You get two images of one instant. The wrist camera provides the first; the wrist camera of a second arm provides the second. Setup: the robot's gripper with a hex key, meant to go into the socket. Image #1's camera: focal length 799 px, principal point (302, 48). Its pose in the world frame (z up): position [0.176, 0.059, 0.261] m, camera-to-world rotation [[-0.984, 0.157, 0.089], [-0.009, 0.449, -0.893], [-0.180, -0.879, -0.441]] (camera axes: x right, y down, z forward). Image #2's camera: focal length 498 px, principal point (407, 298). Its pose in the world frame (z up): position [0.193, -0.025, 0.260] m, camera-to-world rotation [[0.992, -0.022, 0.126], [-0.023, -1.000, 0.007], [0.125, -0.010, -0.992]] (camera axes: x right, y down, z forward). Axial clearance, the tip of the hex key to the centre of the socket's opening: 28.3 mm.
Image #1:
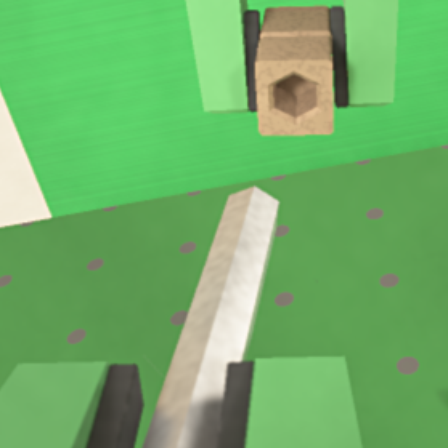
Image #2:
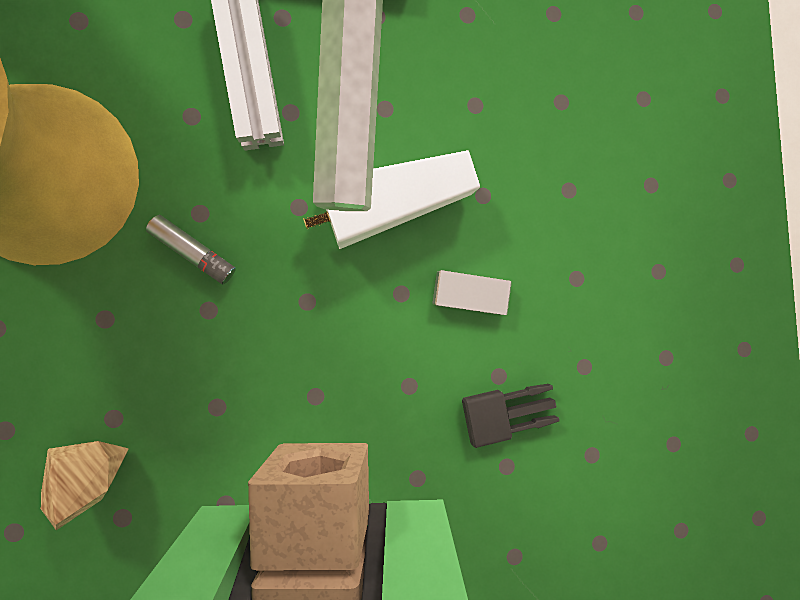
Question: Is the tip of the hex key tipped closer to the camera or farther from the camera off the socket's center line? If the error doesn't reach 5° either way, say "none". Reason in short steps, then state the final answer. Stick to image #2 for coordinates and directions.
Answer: Tip at (342, 209)
20 mm back along its center line: (352, 19)
If it were straight, that would be at (338, 23)
The difference has a component of 5.1 px closer to the camera
At about 4.74 px/mm, that's 5.1 / 4.74 = 1.1 mm
Its tail end leans asin(1.1 / 20) = 3° that way, so its tip points farther from the camera
Answer: none
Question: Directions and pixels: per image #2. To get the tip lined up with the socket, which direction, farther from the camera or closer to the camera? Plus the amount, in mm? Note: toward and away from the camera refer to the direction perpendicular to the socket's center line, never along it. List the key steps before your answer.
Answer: Image #2: tip at (342, 209), socket at (313, 461)
Image #1: tip at (253, 209), socket at (294, 98)
Let g be the gap along the axis, d the offset away from image #2's camera, and s the offset to the right in image #2
s ≈ 3.8 mm
In image #2 it looks 26.1 mm out along the axis: 0.94 g + 0.35 d - 0.01 s = 26.1
In image #1 it looks 13.0 mm out along the axis: 0.46 g + 0.86 d + 0.24 s = 13.0
Solving: g = 28.2 mm, d = -1.0 mm
Answer: 1.0 mm farther
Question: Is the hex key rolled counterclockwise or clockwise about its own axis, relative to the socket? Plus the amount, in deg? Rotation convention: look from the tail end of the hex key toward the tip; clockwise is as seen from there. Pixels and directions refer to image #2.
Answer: 6° clockwise
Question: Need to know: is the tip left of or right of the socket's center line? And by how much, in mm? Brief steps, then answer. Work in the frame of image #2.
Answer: Tip at (342, 209), socket at (313, 461)
Gap along the axis ≈ 28.3 mm
Pushed straight in, it lands at (347, 462)
Its miss has a component of 34.3 px right
Scale that way ≈ 8.98 px/mm
Offset = 34.3 / 8.98 = 3.8 mm
Answer: 3.8 mm right
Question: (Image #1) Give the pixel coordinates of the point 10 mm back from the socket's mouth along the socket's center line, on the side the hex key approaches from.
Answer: (292, 132)
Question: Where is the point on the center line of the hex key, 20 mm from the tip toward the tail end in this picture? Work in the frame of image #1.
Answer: (219, 329)
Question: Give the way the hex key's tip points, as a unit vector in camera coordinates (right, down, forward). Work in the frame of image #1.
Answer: [0.10, -0.37, 0.92]
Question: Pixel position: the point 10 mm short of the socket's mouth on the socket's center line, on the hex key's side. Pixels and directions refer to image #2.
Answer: (311, 374)
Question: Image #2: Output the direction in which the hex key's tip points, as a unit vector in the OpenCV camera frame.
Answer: [-0.06, 0.99, 0.09]
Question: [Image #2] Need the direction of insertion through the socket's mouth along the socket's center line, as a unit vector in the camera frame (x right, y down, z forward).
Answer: [0.02, 1.00, 0.04]
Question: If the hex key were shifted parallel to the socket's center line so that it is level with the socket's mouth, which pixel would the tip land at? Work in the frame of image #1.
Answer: (268, 96)
